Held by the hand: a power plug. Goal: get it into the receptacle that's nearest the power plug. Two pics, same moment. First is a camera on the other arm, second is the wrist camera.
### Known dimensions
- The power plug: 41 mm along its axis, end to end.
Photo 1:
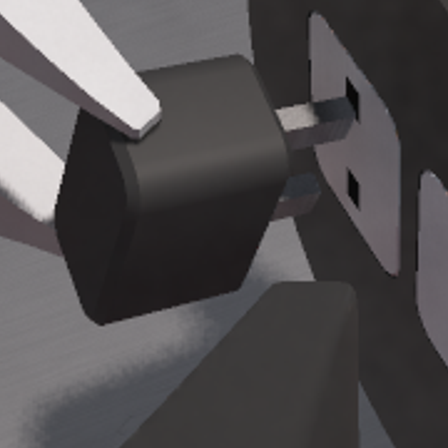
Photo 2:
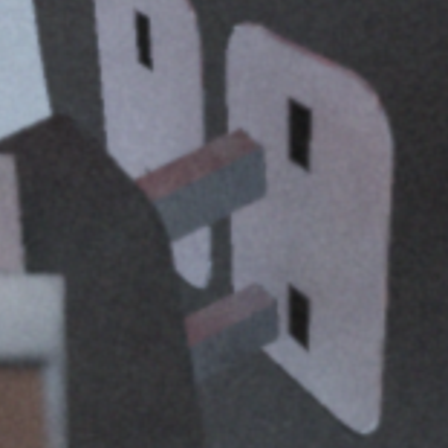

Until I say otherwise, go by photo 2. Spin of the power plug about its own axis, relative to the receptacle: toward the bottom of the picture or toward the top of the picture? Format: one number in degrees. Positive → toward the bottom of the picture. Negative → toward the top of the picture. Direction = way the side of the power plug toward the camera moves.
13

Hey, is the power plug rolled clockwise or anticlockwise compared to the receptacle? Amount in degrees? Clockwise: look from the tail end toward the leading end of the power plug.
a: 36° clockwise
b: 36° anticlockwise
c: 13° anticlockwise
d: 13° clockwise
d

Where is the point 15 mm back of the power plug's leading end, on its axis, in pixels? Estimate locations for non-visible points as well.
(145, 300)

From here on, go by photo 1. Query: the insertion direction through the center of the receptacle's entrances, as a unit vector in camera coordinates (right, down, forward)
[0.87, -0.31, 0.38]

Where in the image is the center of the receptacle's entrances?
(353, 145)

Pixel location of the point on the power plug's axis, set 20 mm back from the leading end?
(216, 180)

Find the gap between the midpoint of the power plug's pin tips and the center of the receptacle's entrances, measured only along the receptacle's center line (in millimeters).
4

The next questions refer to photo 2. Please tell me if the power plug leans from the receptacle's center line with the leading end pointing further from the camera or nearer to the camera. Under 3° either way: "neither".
nearer

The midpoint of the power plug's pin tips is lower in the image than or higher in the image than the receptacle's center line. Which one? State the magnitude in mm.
0 mm

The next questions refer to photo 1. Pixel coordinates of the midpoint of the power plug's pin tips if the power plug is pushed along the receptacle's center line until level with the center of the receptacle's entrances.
(353, 146)

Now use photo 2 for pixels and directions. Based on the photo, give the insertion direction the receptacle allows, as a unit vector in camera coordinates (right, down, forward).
[0.90, -0.28, 0.32]

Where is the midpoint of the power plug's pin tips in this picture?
(264, 239)

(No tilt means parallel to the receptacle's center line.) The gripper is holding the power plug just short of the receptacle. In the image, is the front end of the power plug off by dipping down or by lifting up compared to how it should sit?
up

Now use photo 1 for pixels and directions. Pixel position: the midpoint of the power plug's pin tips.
(330, 155)

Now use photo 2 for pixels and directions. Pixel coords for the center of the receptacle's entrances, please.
(298, 230)

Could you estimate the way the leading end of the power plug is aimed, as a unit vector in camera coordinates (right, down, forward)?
[0.86, -0.45, 0.22]

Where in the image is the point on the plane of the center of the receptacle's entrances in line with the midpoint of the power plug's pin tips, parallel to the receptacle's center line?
(297, 229)
